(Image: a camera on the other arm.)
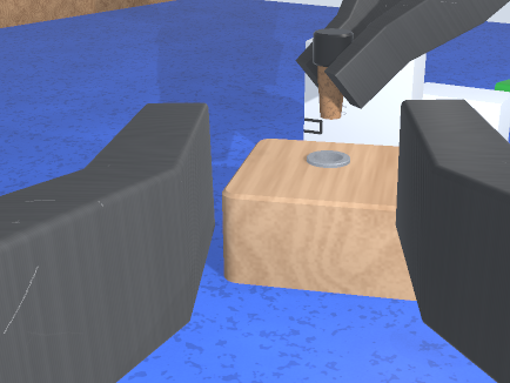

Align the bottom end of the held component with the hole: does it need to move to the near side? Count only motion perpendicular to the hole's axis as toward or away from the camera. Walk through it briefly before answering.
Tip at (330, 116), hole at (328, 157)
Gap along the axis ≈ 16.7 mm
Pushed straight in, it lands at (329, 151)
Its miss has a component of 5.2 px to the far side
Scale that way ≈ 0.7 px/mm
Offset = 5.2 / 0.7 = 7.4 mm
Answer: Yes
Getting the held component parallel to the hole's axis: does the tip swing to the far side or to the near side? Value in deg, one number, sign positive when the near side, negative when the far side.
0
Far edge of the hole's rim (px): (328, 152)
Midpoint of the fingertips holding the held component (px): (327, 83)
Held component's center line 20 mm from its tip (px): (332, 72)
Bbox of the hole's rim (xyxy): [314, 152, 343, 161]
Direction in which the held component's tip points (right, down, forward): [0.00, 0.92, 0.38]
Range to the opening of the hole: 34.4 cm
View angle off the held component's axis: 74°
